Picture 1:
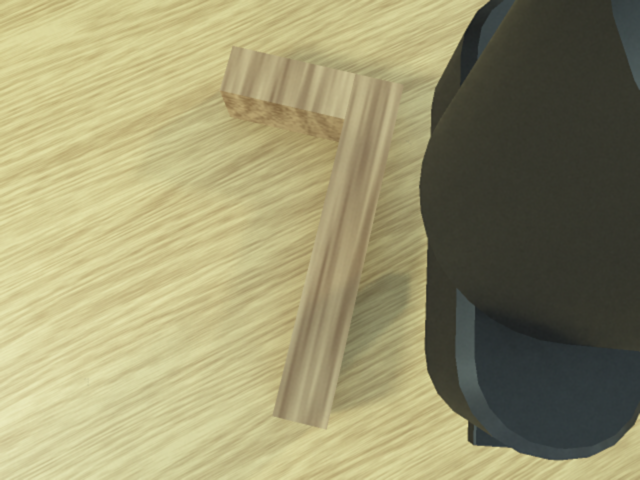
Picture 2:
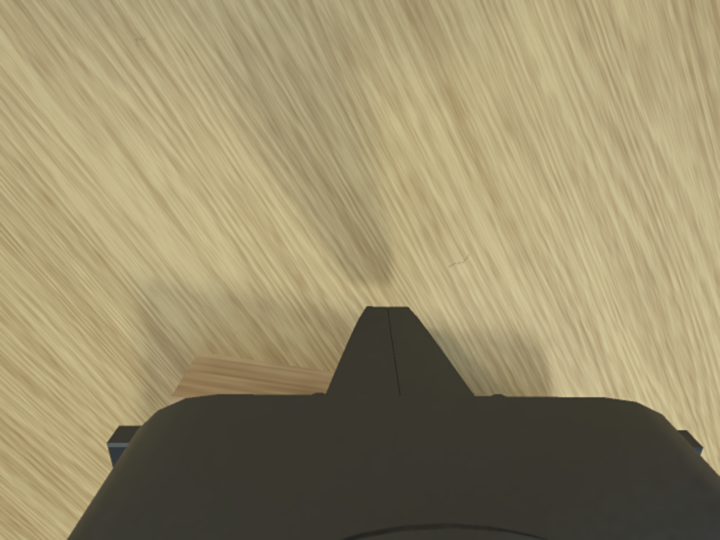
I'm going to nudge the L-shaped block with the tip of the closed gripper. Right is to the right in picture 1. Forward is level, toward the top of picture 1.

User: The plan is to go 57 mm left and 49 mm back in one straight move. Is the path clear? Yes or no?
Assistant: No
